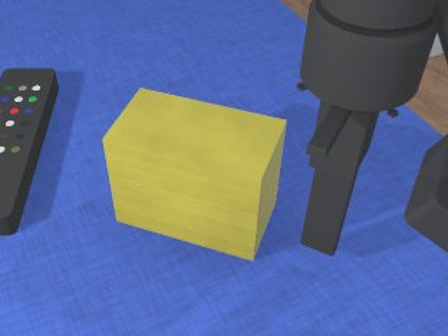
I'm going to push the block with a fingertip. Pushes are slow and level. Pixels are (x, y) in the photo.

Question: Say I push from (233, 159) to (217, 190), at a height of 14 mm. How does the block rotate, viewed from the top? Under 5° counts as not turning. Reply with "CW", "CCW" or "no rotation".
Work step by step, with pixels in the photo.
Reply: In the photo, it goes mostly down.
The center of mass is at (196, 173). Projected to the push's height, it's at (196, 199).
The push's line passes right of the center of mass.
Pushing down, right of the center of mass, turns it clockwise.
Answer: CW
